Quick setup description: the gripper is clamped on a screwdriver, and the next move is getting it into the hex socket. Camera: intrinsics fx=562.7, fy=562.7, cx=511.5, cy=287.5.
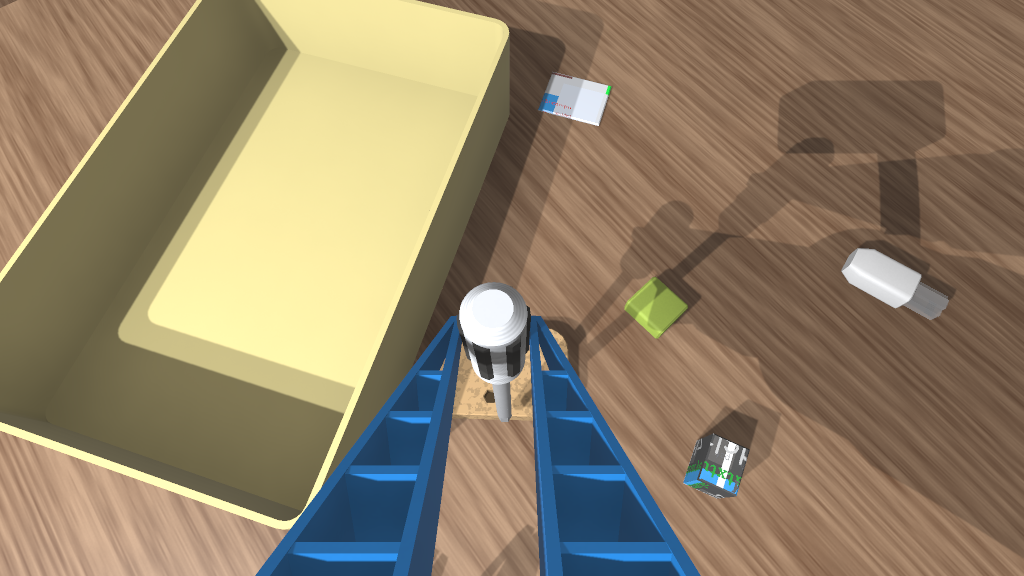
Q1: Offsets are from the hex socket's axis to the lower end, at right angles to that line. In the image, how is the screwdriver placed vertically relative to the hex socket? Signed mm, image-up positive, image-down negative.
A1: -10.5 mm
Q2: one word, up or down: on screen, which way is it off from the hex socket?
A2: down
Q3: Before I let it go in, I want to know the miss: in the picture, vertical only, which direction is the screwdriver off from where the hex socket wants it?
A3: Down
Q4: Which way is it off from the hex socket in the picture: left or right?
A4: Right
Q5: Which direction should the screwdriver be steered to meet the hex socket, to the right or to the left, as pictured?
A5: It should be steered to the left.
